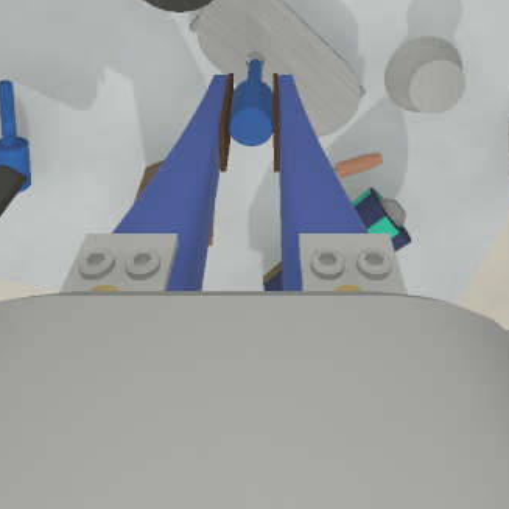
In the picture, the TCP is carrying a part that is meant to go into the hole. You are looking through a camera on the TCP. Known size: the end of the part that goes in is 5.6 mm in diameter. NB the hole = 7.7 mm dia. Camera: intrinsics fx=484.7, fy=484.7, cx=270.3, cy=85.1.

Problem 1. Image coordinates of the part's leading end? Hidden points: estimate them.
[255, 64]
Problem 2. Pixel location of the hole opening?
[255, 60]
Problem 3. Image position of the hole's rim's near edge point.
[254, 51]
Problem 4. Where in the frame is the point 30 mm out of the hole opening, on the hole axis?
[258, 86]
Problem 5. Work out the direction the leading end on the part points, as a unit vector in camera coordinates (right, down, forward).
[0.00, -0.44, 0.90]
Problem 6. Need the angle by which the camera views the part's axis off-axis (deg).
24 degrees
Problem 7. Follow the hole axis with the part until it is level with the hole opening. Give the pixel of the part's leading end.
[255, 63]
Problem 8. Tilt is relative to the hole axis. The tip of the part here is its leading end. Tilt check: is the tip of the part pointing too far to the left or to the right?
right
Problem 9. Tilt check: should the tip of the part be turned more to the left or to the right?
left
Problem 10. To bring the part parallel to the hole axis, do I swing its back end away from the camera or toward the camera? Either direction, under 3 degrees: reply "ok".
Toward
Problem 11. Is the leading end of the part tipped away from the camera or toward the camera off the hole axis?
Toward
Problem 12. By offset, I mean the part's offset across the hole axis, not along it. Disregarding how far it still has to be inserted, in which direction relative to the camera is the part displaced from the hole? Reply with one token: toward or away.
away
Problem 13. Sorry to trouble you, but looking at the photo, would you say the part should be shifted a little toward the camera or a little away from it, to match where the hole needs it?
toward
